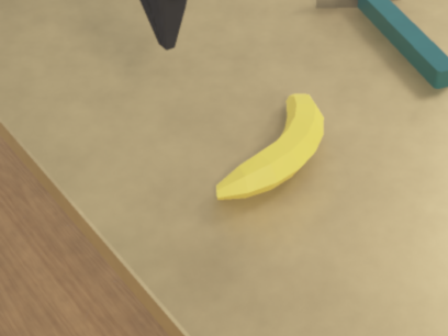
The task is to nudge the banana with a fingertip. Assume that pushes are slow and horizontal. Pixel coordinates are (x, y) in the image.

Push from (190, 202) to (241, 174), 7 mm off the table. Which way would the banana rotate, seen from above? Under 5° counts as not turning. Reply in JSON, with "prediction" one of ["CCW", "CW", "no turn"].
{"prediction": "no turn"}
